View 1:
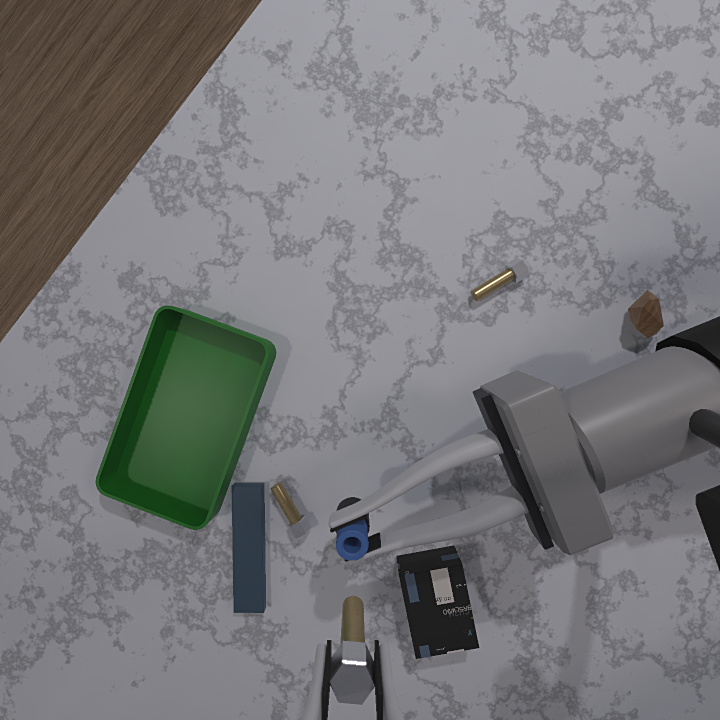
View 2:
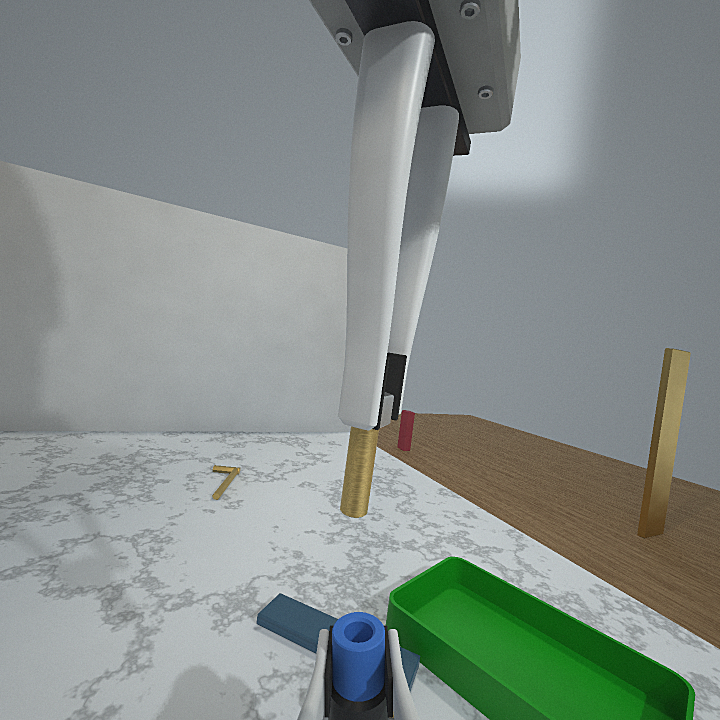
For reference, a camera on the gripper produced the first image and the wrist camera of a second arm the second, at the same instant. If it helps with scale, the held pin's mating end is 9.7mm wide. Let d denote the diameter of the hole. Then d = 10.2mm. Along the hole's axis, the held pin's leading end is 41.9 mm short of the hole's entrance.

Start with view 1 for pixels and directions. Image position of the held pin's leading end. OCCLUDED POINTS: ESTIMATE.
[353, 605]
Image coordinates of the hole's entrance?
[352, 546]
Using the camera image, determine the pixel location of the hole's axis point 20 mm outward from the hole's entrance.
[351, 570]
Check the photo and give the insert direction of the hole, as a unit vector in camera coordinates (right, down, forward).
[-0.01, -0.12, 0.99]
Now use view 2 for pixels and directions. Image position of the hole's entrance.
[358, 629]
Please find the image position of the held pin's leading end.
[353, 511]
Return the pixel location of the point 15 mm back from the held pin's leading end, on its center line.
[359, 469]
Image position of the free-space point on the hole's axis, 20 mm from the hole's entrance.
[358, 573]
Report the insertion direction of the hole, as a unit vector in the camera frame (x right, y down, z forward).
[0.00, 1.00, 0.03]
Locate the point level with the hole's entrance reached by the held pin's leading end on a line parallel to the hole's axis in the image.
[353, 629]
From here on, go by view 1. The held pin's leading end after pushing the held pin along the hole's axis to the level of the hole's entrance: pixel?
[353, 548]
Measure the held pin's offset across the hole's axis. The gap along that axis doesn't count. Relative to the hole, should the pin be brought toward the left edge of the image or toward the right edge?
It should be brought toward the left edge.
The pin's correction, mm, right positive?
-0.7 mm
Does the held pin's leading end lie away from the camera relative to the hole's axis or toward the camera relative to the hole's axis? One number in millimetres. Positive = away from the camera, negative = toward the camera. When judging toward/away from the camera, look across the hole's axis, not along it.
1.6
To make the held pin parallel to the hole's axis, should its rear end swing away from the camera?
yes
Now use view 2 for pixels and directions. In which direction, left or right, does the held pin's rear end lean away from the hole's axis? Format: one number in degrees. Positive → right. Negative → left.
8
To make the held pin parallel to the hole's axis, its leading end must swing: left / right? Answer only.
right
